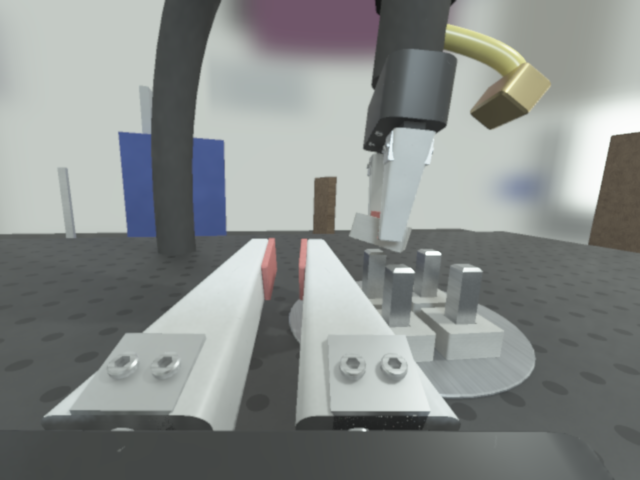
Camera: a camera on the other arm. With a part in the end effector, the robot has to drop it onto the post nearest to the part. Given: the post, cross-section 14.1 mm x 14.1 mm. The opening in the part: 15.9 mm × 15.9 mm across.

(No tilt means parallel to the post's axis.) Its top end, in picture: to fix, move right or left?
left

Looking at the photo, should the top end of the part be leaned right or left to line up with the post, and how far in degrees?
Left, 13°

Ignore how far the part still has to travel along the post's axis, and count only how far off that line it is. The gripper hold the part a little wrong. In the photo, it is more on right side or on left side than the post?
Right side

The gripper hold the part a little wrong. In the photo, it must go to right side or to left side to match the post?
Left side

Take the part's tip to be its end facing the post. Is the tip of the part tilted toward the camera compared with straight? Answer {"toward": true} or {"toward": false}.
{"toward": true}
